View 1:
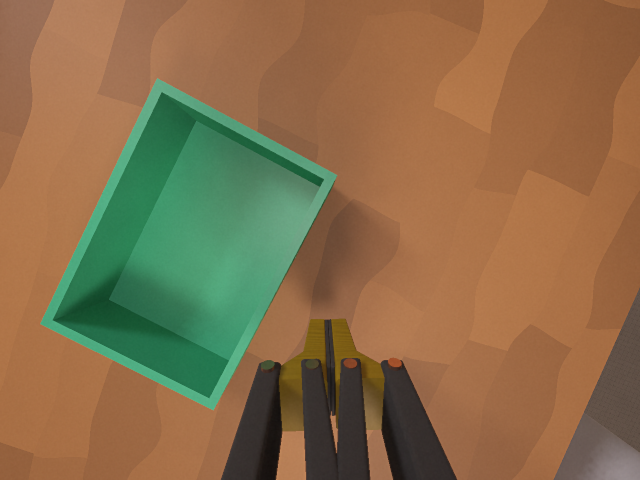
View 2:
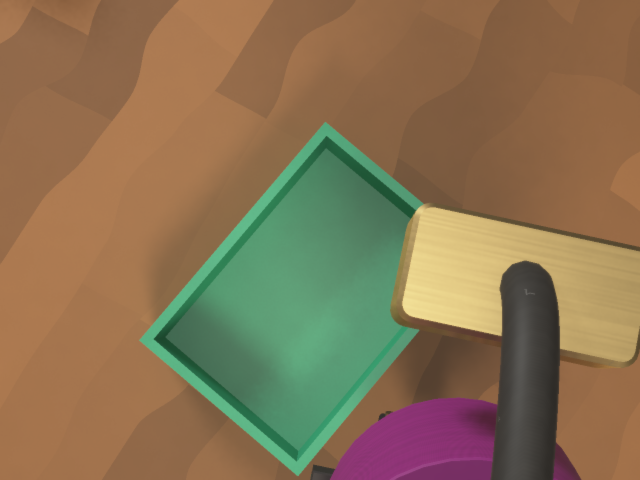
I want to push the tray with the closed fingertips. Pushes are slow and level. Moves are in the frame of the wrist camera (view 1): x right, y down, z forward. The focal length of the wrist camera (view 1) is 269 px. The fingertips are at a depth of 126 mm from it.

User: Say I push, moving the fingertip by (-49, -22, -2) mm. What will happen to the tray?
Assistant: It slides, and turns clockwise by about 15° (seen from above).
